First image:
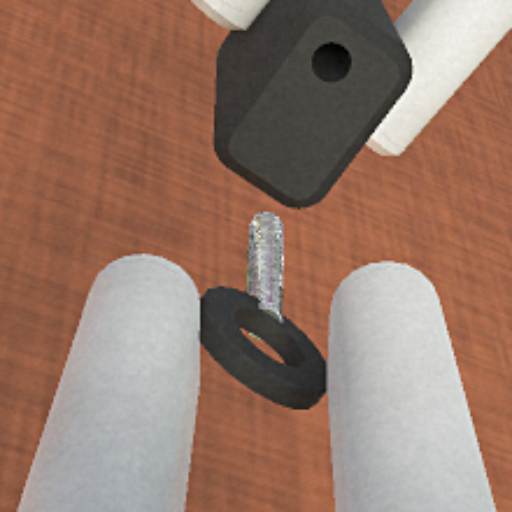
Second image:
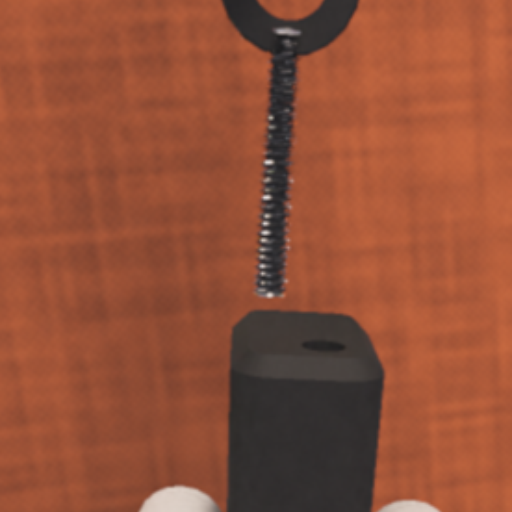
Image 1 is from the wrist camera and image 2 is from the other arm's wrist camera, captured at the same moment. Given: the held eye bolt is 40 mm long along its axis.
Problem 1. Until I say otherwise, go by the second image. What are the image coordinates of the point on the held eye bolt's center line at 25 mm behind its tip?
(284, 54)
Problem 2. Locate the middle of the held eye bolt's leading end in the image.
(269, 295)
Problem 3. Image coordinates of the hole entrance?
(323, 346)
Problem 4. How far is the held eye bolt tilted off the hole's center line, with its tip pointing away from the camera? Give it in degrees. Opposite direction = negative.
-1.2
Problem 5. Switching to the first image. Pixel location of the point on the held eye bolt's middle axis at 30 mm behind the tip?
(263, 335)
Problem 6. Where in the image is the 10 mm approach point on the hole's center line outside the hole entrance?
(337, 85)
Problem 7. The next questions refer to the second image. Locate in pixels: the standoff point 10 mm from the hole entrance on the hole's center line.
(330, 241)
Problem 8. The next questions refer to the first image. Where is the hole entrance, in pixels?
(331, 62)
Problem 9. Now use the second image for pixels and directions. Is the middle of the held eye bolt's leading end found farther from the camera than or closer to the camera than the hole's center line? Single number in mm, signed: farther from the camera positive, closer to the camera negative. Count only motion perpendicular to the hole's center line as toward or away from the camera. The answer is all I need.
20
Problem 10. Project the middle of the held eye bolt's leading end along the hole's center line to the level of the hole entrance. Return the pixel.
(268, 301)
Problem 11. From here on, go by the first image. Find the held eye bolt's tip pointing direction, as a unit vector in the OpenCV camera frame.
[-0.03, -0.46, 0.89]
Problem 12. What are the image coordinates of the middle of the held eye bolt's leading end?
(266, 226)
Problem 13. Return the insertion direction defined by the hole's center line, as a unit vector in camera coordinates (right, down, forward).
[-0.07, -0.46, 0.88]
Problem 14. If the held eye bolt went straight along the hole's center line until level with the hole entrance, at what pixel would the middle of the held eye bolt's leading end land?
(266, 224)
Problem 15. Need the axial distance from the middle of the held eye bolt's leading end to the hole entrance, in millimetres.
1 mm
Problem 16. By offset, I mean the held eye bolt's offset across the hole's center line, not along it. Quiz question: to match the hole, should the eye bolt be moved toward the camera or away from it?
Toward it
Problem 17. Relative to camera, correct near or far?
Near
